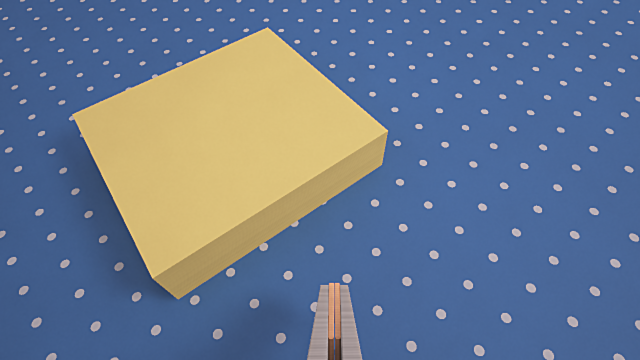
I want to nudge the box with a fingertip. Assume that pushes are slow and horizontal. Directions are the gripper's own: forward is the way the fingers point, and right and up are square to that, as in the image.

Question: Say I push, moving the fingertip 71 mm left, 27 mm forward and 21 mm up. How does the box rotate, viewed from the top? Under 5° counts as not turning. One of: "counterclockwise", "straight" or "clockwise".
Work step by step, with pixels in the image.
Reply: The push goes from [334, 296] to [156, 210].
In the image, it goes mostly left.
The center of mass is at [230, 140]. Projected to the push's height, it's at [226, 128].
The push's line passes below the center of mass.
Pushing left, below the center of mass, turns it clockwise.
Answer: clockwise

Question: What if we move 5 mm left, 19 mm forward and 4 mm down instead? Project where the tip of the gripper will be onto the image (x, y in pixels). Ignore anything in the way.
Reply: [322, 276]
